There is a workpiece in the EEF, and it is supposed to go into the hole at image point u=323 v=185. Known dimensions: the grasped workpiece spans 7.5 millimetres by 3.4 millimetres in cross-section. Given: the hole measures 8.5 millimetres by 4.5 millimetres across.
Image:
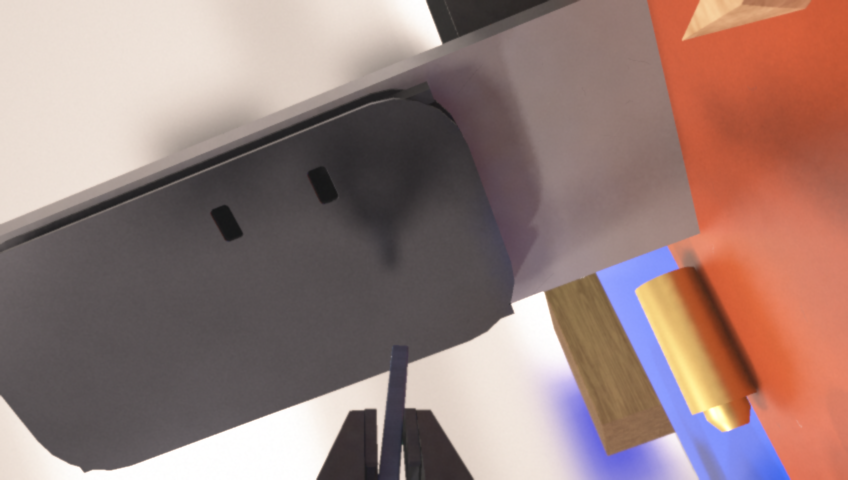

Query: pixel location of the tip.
[399, 360]
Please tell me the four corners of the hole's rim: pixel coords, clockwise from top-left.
[306, 172], [324, 165], [339, 198], [321, 205]
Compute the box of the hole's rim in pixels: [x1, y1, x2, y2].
[306, 165, 339, 205]
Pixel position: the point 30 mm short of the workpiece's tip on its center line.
[390, 464]
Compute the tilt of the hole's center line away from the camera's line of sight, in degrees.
19.0°
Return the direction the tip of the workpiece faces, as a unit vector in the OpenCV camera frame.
[0.02, -0.44, 0.90]
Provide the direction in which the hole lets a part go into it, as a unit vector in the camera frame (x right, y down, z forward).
[-0.08, -0.39, 0.92]
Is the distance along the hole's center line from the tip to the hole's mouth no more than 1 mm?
no
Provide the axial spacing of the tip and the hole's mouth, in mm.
25.8 mm
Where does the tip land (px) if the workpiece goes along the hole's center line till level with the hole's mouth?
[395, 301]
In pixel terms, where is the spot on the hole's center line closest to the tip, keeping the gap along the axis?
[315, 228]
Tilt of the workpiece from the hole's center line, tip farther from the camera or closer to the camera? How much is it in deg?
closer, 2.9°
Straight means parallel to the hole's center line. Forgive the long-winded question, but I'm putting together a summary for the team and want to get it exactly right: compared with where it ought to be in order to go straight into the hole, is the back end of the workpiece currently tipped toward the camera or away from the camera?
Away
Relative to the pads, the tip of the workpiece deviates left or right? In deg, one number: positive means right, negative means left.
5.8
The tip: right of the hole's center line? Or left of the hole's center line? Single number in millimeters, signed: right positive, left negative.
17.5
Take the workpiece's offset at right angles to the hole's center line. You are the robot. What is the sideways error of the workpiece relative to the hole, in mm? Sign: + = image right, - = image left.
+17.5 mm
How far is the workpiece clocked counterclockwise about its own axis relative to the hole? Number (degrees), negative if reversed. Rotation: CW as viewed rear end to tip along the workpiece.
-23.9
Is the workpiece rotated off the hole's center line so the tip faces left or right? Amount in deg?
right, 5.5°
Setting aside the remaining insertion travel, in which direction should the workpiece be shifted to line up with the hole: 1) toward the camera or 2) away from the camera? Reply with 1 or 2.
1
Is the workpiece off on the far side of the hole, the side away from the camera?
Yes
